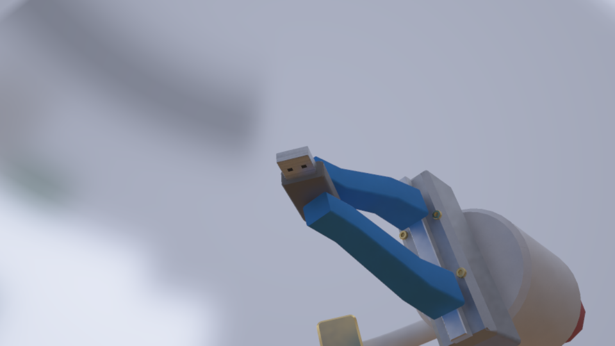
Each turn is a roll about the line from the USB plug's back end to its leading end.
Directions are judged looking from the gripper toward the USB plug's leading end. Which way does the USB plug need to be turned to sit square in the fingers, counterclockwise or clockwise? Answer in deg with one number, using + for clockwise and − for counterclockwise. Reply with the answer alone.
7

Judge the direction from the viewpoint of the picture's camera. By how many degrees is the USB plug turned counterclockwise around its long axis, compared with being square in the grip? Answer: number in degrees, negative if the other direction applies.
-7

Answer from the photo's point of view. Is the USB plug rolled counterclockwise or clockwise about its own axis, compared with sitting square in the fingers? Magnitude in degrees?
Clockwise, 7°

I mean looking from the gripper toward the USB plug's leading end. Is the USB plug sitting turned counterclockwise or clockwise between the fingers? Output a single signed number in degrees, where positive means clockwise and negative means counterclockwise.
-7
